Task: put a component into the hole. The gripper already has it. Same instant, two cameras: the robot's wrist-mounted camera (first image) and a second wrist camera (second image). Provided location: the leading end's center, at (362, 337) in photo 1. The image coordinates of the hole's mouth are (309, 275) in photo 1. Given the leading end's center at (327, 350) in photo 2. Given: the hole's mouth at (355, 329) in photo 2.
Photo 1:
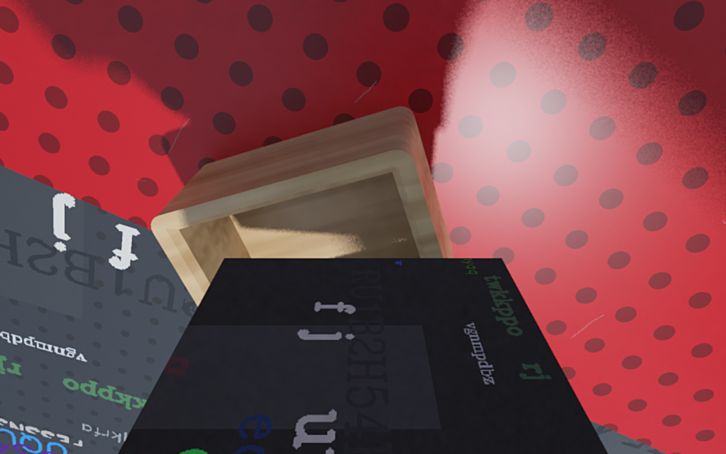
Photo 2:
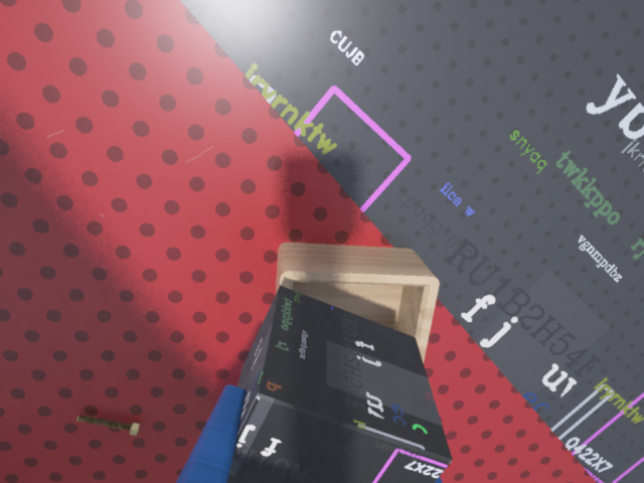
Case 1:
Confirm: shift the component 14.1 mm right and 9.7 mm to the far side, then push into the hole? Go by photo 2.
No. Swing the component's back end 8 degrees right, pivoting on its leading end. Turn it 18 degrees counterclockwise, as seen from its back end. Then make that move, and guide it straight in.

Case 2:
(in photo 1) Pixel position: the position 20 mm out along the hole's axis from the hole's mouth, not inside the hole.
(294, 323)

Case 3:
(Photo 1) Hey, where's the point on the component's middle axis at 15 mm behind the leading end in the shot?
(362, 383)

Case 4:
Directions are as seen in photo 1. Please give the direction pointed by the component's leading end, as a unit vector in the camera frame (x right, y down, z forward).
[0.00, -0.41, 0.91]

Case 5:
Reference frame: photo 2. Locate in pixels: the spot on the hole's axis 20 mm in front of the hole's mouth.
(363, 353)

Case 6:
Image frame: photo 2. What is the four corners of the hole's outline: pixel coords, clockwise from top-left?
(293, 283), (425, 288), (410, 369), (286, 368)

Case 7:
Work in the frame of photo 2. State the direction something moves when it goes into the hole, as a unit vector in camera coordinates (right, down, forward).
[-0.11, -0.36, 0.93]

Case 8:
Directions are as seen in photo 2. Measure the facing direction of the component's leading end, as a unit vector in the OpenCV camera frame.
[0.01, -0.41, 0.91]

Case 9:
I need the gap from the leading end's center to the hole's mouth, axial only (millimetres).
24.7

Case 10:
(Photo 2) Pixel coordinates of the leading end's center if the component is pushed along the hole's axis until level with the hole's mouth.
(320, 320)

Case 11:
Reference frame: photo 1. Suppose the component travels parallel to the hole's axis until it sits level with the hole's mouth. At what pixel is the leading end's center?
(371, 274)
